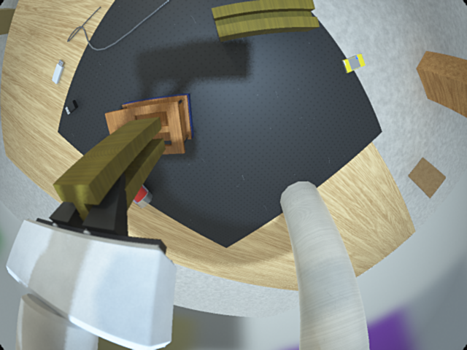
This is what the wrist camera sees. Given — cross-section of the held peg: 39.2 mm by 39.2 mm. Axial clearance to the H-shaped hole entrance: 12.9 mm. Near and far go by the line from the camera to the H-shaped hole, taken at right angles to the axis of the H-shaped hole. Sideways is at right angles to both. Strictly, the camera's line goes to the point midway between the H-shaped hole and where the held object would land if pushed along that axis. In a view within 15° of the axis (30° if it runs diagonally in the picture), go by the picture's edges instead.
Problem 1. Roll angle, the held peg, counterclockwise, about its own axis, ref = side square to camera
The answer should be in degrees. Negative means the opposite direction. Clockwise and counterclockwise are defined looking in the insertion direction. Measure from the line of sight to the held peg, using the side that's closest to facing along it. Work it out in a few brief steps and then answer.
Across its leading end, its midline runs from x=144, y=118 to x=150, y=150
Square to the camera, that would run from x=136, y=122 to x=158, y=147
So it's rolled about 34° clockwise
Answer: -34
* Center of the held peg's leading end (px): x=147, y=134
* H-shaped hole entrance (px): x=152, y=130
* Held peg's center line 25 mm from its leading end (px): x=138, y=143
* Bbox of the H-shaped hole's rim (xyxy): [134, 112, 171, 147]
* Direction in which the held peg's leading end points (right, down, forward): [-0.02, -0.55, 0.83]
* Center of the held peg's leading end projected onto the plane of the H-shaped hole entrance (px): x=151, y=131
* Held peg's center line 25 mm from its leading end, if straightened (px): x=138, y=143
